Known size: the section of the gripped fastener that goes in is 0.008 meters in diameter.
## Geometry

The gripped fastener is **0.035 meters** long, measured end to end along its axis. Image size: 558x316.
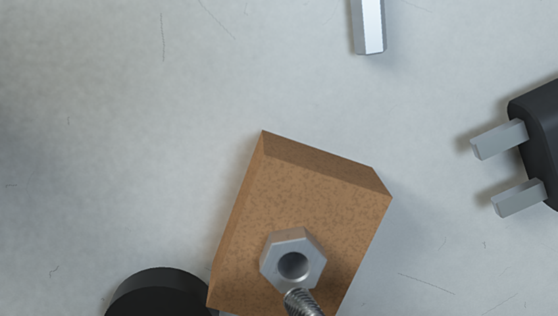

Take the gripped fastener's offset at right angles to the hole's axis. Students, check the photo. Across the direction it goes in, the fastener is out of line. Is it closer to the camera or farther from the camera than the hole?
Farther

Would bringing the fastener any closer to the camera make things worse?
No

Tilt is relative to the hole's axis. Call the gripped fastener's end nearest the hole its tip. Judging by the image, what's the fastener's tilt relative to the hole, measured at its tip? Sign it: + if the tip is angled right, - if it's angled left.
-15°

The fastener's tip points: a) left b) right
a
